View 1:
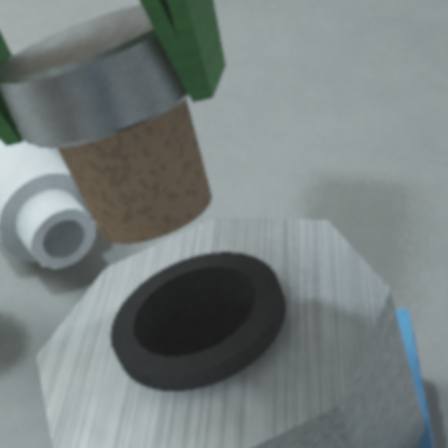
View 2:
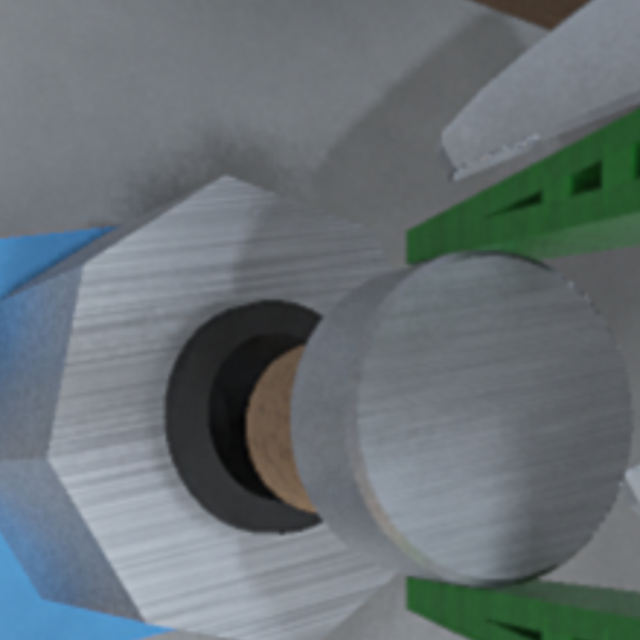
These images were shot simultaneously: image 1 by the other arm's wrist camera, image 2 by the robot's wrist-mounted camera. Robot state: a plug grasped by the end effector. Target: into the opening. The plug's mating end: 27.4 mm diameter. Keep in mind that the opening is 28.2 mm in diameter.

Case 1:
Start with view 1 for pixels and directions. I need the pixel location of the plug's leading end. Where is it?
(156, 212)
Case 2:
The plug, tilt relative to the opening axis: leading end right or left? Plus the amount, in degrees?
Left, 2.5°
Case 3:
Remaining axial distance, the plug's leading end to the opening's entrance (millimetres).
21.3 mm
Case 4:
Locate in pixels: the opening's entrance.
(193, 309)
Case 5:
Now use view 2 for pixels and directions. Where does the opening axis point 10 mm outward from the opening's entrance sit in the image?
(317, 412)
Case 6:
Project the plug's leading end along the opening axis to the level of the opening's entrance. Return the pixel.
(243, 434)
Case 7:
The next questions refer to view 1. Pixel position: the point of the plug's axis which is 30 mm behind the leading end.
(105, 80)
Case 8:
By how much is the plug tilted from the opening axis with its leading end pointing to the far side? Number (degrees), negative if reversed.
-6.8
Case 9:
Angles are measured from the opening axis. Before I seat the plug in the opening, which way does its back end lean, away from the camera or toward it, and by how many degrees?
Away from the camera, by 6.8 degrees.
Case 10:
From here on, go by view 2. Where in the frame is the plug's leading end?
(324, 427)
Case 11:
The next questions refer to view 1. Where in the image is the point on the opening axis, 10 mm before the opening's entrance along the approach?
(178, 274)
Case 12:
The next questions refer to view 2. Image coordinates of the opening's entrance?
(280, 416)
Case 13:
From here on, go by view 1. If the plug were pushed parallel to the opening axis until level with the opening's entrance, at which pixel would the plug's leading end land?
(189, 287)
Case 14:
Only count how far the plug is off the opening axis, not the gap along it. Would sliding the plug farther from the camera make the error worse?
Yes
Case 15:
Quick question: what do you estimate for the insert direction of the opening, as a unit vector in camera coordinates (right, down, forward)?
[0.32, 0.77, 0.56]
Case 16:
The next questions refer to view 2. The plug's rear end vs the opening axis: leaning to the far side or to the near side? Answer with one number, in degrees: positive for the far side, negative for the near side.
-7.2
